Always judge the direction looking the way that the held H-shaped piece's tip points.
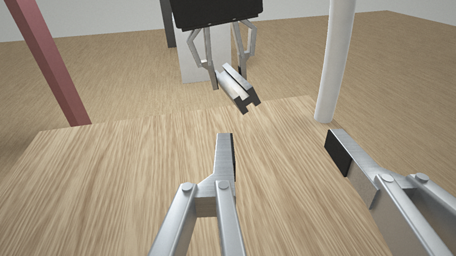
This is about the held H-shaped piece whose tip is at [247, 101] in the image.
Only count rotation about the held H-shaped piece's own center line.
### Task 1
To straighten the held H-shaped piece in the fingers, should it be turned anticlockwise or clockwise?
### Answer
anticlockwise

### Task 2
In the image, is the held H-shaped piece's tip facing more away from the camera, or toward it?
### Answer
toward
